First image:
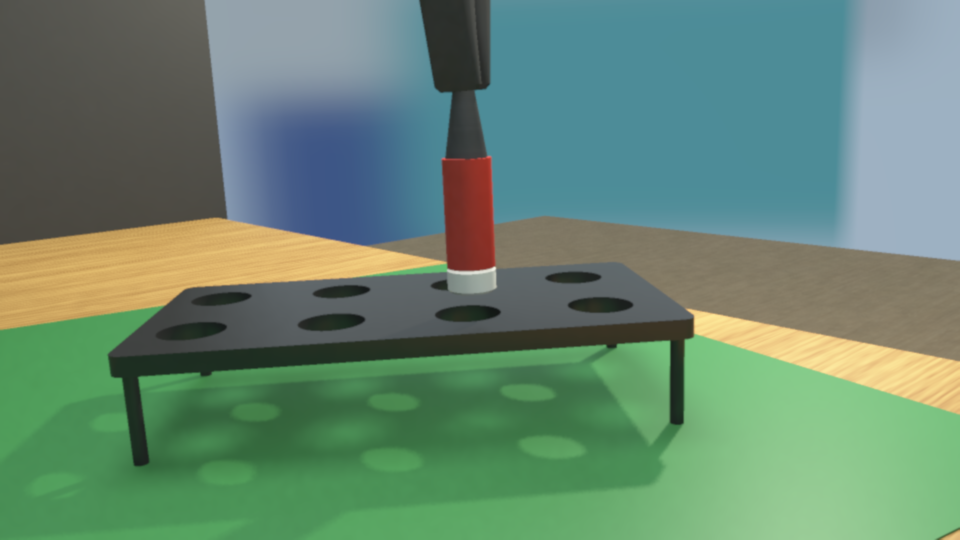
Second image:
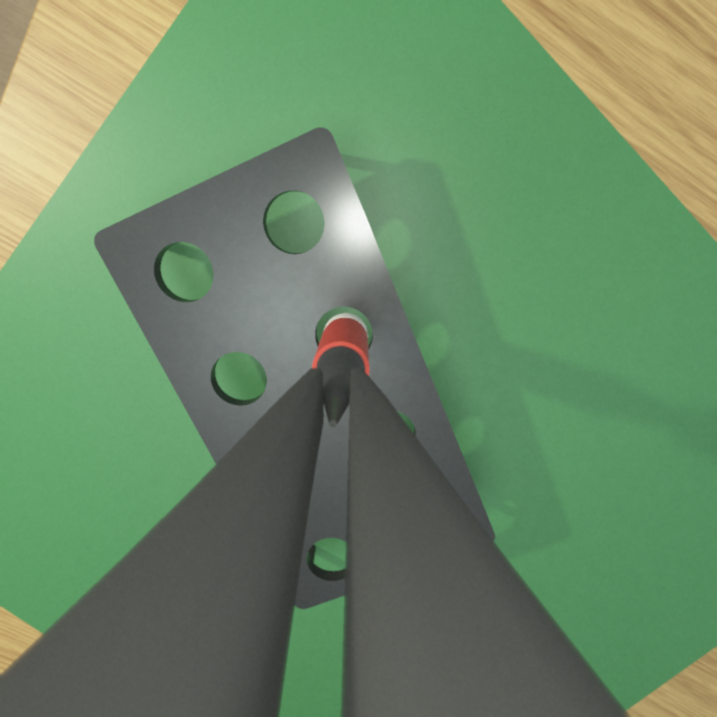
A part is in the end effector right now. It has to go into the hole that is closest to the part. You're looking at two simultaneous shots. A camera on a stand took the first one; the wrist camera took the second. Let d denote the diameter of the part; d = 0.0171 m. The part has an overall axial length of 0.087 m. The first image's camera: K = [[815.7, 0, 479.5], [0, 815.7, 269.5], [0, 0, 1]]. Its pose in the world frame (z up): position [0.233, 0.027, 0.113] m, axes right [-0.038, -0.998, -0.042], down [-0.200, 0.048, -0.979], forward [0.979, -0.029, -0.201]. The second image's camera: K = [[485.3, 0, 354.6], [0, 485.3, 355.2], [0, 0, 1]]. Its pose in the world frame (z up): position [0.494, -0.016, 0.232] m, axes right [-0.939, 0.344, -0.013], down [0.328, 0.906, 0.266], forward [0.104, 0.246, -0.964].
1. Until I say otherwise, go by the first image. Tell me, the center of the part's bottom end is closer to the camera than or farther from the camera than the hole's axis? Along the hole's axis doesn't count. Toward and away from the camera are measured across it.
closer
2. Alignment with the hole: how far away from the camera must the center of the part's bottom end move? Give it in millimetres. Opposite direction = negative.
1.8
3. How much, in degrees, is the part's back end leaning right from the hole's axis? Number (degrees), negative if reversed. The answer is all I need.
0.0
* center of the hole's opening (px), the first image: (467, 313)
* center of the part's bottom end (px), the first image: (472, 290)
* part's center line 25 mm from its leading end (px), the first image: (469, 220)
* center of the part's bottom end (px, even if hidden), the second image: (345, 334)
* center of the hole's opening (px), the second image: (343, 335)
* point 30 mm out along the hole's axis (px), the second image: (340, 354)
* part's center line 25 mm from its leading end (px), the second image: (343, 350)
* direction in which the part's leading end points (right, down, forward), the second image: [0.01, -0.27, 0.96]
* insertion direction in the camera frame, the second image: [0.01, -0.27, 0.96]
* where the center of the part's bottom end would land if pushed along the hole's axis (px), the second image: (346, 329)
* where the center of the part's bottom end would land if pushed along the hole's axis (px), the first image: (473, 314)
